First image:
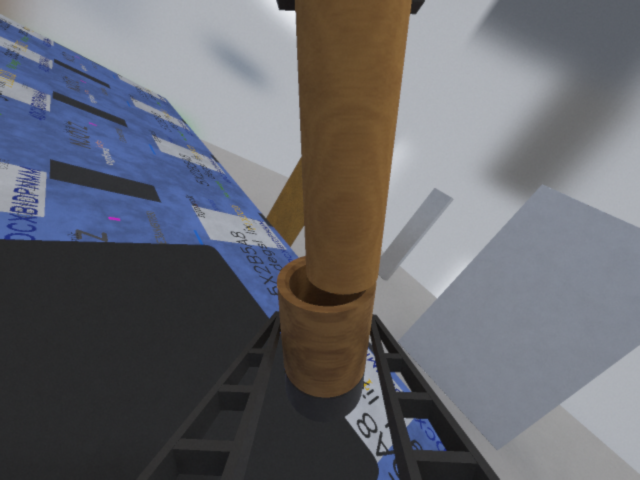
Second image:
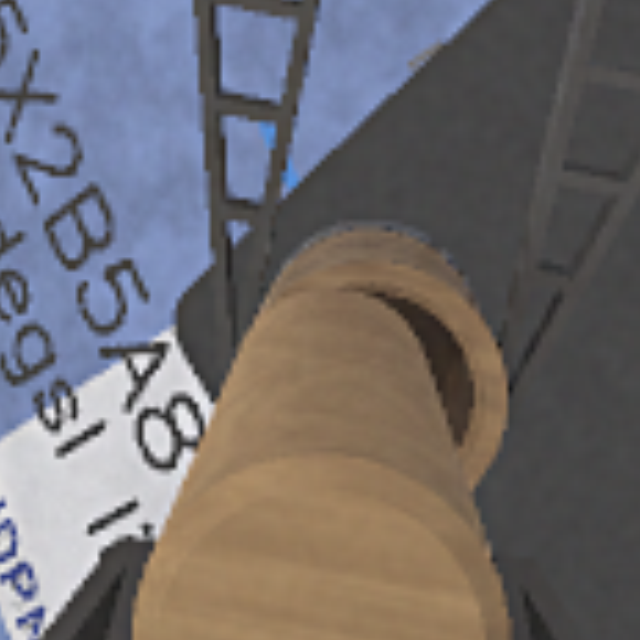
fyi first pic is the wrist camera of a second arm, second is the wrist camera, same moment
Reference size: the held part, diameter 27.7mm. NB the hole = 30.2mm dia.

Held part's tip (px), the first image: [341, 274]
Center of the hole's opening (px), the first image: [326, 277]
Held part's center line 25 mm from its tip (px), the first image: [343, 215]
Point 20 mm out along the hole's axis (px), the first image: [327, 233]
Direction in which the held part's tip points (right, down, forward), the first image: [0.01, 0.88, 0.47]
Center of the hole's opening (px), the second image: [369, 397]
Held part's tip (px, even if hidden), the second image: [331, 382]
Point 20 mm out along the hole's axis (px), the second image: [369, 431]
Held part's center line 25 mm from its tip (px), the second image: [329, 421]
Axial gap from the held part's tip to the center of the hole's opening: 2.8 mm
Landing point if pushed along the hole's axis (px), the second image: [331, 378]
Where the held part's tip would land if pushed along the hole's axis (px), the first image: [341, 280]

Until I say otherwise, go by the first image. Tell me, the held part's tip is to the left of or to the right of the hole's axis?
Right

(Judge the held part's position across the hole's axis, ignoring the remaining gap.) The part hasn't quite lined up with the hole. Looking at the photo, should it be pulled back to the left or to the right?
It should be pulled back to the left.

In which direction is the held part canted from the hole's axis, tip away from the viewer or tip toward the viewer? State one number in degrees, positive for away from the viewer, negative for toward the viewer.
+1.1

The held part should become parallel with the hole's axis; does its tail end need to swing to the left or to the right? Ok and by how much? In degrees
0.9° right

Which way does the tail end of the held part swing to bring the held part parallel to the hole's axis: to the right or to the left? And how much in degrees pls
0.9° right

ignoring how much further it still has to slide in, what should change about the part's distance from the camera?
make it farther

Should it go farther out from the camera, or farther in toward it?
Farther out from the camera, 1.3 mm.

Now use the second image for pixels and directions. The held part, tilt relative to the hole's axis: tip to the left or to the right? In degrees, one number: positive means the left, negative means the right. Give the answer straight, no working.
+1.1

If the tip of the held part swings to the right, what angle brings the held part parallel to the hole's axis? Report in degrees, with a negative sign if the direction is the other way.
+1.1
